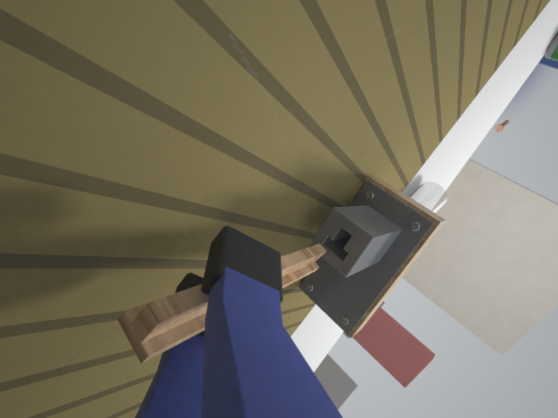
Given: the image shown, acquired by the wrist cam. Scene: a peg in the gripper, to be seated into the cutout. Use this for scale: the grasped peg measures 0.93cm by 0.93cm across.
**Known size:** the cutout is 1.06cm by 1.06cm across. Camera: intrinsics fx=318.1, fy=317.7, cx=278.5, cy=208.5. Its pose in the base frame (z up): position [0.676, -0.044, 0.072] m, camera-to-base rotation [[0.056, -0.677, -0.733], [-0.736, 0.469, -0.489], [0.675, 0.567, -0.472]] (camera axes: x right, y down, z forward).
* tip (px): (315, 254)
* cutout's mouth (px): (339, 242)
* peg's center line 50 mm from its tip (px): (241, 285)
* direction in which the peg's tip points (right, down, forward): [0.48, -0.03, 0.88]
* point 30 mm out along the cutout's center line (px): (298, 252)
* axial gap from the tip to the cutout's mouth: 6.7 mm
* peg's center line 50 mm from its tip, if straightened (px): (222, 281)
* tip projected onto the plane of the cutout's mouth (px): (323, 252)
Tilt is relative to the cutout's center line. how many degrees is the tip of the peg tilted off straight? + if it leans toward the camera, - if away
-7°
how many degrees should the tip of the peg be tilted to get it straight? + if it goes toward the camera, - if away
+7°
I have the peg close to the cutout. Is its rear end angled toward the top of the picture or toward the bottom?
Bottom
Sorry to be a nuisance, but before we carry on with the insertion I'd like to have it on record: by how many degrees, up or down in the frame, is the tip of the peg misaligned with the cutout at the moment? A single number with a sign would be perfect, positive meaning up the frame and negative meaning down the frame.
+2°
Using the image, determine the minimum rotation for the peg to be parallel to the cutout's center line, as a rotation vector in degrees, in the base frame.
[-5, 3, 4]
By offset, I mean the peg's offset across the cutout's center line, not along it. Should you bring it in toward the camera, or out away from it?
In toward the camera
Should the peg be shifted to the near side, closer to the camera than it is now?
Yes
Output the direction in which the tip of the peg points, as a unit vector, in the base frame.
[-0.59, -0.80, -0.11]
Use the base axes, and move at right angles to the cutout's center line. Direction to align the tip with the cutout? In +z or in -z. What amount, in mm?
+z, 3.3 mm
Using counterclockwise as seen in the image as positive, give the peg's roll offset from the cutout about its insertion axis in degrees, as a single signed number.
-13
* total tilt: 7°
